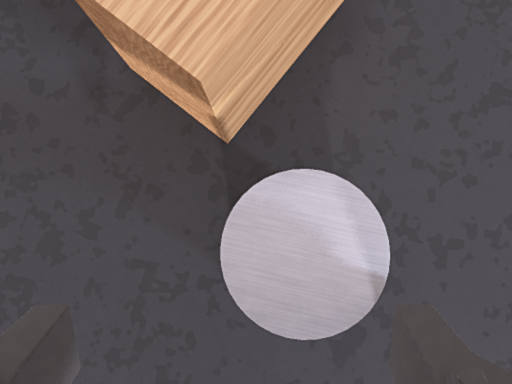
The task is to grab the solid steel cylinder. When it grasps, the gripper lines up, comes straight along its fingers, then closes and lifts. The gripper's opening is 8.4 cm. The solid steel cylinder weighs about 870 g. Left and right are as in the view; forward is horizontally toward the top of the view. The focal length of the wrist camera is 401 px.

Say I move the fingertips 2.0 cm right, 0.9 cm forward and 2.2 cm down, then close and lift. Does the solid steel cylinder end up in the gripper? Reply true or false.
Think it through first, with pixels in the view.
Open fingertips: (169, 292) and (433, 291)
Their height above the table: 4.7 cm
Way in: clear.
The fingers overlap it by 2.1 cm from their tips.
Width at the pads: 4.5 cm
Once gripped, the pads press on it about 10° from head-on.
Weight: about 870 g
Center of mass: (296, 248)
The pads can hold that.
Answer: true

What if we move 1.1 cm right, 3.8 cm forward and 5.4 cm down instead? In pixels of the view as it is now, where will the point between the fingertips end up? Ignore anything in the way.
(270, 209)

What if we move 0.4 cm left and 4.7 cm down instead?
(231, 307)
